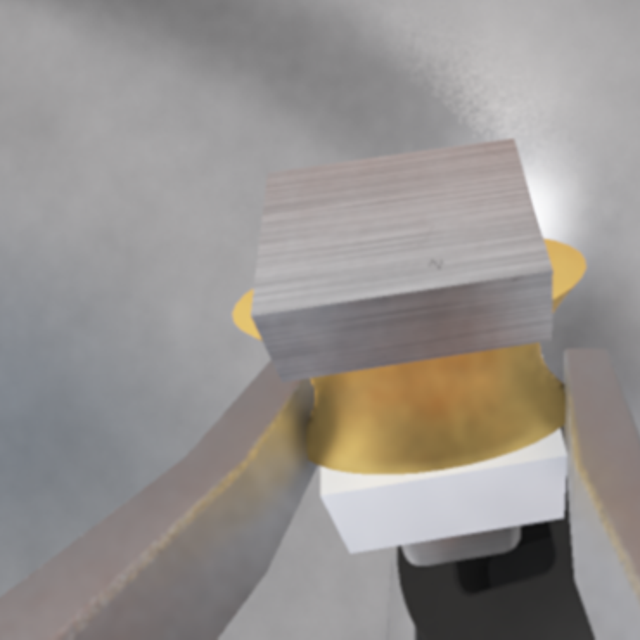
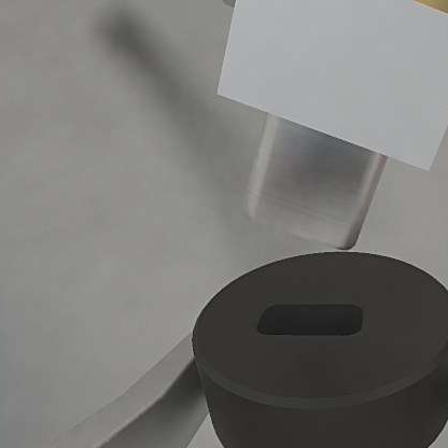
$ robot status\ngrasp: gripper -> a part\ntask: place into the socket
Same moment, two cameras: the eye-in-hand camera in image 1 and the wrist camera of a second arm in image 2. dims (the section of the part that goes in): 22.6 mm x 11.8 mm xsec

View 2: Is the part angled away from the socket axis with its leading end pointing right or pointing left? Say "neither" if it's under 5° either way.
left

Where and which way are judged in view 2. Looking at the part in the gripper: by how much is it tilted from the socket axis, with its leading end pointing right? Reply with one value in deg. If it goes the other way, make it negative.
-21.5

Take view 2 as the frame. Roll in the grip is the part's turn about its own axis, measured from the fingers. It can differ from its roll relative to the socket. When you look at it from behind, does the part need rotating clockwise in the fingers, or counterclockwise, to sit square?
clockwise

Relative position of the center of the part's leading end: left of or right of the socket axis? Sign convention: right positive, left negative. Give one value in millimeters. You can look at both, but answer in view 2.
0.0

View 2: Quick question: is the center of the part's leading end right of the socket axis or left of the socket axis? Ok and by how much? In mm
0.0 mm

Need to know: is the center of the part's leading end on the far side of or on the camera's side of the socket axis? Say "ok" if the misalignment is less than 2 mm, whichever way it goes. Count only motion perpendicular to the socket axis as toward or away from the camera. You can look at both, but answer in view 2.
ok

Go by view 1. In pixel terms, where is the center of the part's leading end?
[461, 529]

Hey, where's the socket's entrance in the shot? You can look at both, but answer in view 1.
[502, 552]

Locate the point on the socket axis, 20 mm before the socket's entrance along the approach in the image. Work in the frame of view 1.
[464, 531]

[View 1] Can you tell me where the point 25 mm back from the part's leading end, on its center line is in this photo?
[449, 470]

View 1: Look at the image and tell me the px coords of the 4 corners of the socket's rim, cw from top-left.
[451, 538], [544, 509], [557, 567], [459, 596]

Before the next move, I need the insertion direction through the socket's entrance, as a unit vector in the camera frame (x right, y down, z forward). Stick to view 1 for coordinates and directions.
[0.41, 0.55, 0.73]

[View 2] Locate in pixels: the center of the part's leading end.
[301, 225]

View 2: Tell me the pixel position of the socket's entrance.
[310, 316]

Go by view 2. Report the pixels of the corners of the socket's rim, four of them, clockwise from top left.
[266, 301], [364, 301], [360, 333], [251, 332]

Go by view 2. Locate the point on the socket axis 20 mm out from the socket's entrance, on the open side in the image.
[301, 232]

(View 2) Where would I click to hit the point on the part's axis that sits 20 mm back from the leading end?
[331, 126]

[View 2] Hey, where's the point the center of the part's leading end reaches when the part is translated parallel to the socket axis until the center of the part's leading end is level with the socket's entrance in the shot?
[310, 316]

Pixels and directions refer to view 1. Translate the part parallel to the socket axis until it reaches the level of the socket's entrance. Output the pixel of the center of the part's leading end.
[502, 552]
